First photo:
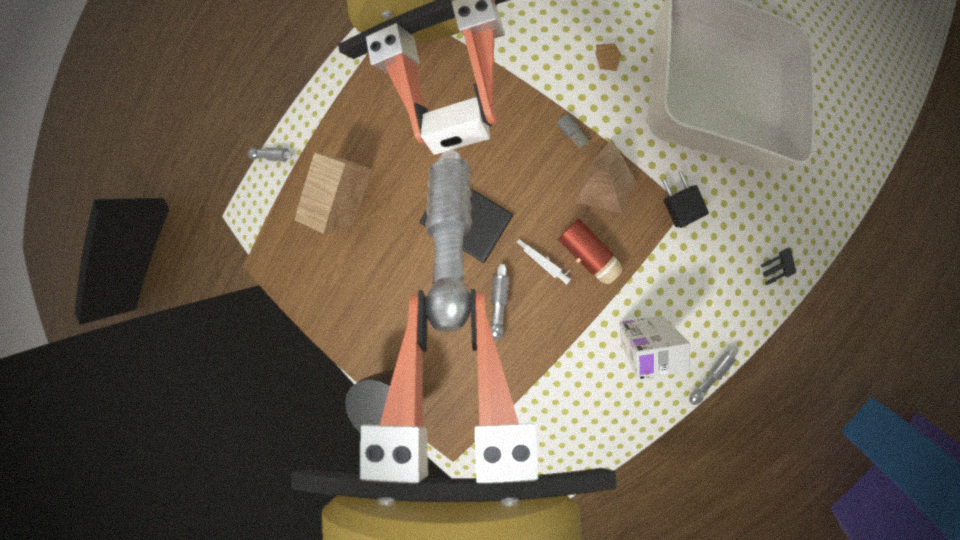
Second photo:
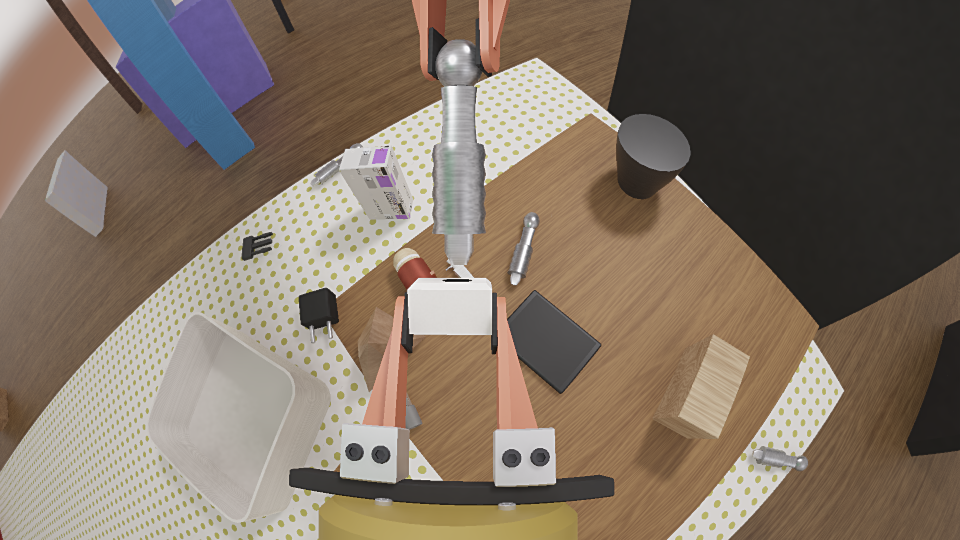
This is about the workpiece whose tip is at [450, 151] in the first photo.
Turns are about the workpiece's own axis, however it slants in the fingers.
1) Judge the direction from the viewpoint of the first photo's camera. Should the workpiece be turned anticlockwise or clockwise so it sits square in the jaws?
clockwise
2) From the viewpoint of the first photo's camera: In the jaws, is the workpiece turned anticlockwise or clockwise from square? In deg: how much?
anticlockwise, 20°
